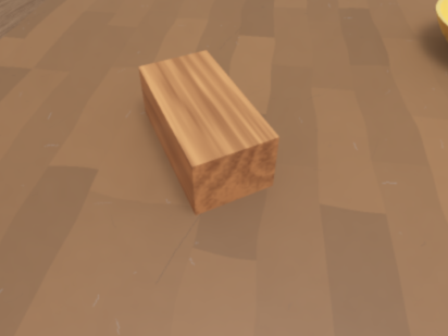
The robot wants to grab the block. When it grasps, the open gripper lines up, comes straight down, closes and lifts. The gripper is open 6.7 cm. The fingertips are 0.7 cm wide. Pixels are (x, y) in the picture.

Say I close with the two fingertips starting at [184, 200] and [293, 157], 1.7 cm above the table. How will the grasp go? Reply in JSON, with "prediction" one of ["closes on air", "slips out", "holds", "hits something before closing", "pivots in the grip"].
{"prediction": "holds"}
